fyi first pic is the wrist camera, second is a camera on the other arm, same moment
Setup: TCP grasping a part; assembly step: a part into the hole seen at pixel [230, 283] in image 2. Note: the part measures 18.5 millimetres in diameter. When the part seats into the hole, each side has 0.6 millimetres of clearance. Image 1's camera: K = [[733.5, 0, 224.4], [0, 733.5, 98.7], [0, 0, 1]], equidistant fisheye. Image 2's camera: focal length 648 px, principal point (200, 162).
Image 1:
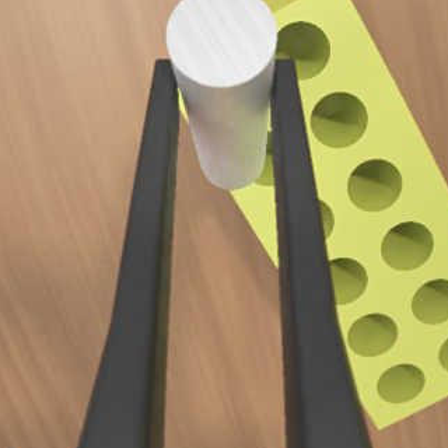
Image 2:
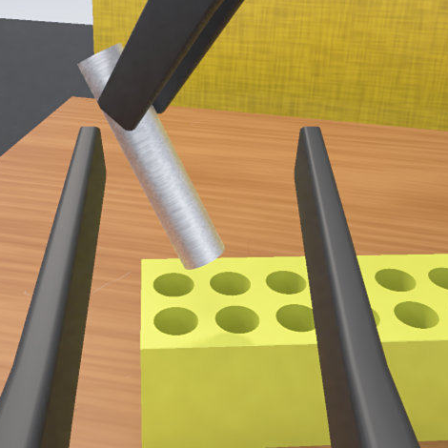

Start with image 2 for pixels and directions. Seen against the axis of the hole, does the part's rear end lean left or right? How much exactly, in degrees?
Left, 29°
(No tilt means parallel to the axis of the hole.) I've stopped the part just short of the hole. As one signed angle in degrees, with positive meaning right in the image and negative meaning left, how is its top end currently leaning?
-29°
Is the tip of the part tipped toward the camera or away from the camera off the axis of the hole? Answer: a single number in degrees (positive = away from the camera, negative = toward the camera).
-12
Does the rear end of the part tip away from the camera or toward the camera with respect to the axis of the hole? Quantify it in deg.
Away, 12°
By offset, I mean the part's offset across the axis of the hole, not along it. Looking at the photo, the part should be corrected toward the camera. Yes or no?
No
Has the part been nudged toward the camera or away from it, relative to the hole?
Toward it
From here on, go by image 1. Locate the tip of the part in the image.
(232, 158)
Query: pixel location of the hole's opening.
(339, 120)
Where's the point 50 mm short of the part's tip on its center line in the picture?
(227, 106)
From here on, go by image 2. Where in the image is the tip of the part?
(204, 257)
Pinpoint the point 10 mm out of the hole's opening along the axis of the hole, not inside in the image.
(231, 265)
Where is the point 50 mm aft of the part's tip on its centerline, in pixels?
(148, 148)
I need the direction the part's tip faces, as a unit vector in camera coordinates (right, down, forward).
[0.44, 0.88, 0.17]
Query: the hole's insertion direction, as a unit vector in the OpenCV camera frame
[-0.03, 0.91, 0.41]
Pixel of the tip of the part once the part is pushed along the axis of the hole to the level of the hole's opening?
(202, 327)
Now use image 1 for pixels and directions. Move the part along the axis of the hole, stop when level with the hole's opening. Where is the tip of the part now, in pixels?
(232, 126)
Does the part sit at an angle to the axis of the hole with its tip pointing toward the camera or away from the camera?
Away
